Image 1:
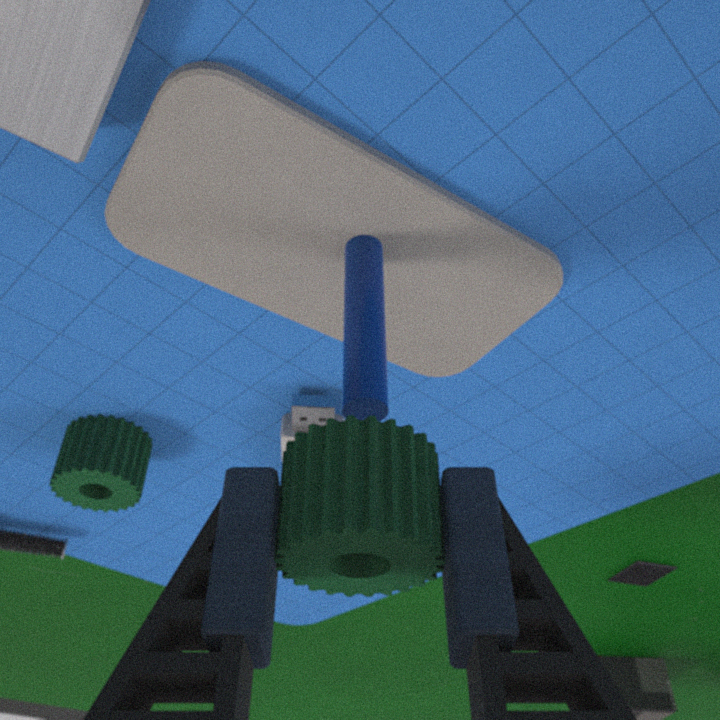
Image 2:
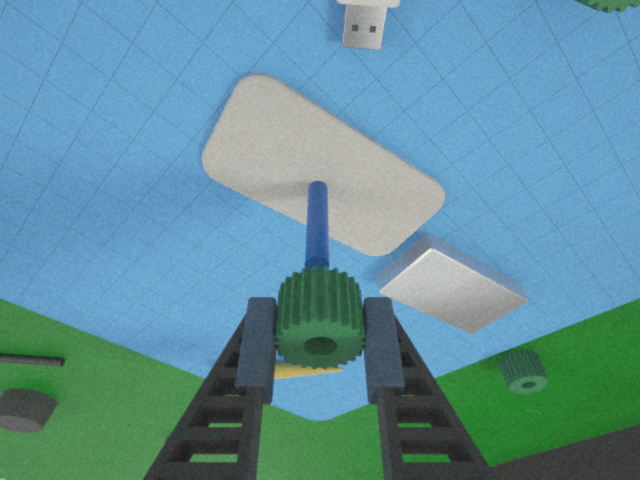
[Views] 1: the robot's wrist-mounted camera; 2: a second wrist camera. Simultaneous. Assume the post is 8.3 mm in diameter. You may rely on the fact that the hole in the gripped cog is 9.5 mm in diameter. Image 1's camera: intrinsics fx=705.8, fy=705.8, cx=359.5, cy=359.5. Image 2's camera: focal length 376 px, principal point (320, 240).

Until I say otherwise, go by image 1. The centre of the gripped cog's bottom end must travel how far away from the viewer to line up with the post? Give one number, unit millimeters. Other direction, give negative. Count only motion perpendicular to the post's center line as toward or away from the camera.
1.6
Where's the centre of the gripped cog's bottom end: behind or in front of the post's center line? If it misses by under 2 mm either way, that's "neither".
neither
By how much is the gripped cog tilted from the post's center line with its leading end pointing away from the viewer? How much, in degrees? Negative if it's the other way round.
-1
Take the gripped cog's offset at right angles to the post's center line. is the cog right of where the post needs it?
no
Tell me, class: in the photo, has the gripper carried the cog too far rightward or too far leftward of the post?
It has carried it too far leftward.
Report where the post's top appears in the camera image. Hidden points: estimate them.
(365, 411)
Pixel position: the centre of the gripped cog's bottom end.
(360, 458)
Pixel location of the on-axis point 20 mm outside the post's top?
(366, 513)
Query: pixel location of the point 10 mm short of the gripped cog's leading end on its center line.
(360, 513)
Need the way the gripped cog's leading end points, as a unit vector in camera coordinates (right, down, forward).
[0.01, -0.78, 0.63]
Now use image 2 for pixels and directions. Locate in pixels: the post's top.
(317, 265)
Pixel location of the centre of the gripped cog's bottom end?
(319, 293)
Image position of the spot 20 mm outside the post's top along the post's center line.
(316, 315)
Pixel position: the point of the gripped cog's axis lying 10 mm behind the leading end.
(319, 320)
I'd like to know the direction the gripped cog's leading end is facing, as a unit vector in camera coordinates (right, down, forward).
[-0.01, -0.68, 0.74]
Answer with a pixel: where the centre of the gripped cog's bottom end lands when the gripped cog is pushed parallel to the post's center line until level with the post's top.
(319, 268)
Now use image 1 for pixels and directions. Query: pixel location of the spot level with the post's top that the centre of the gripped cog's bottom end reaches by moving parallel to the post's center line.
(360, 406)
